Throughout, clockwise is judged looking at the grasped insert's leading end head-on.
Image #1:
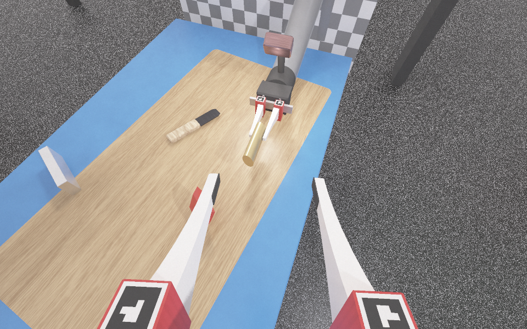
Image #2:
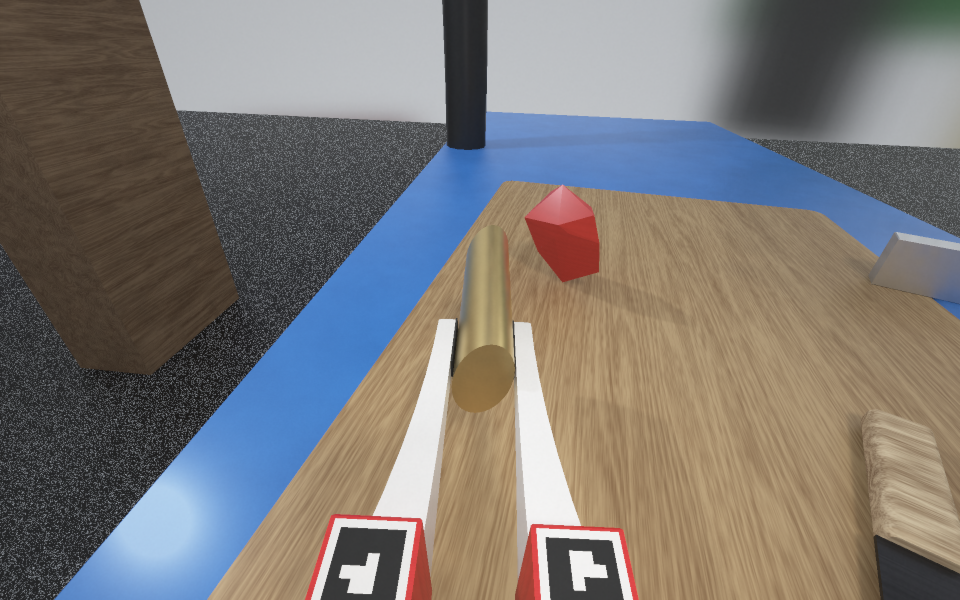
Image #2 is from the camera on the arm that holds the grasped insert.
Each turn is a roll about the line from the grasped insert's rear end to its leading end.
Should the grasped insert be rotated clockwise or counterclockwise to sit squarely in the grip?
clockwise
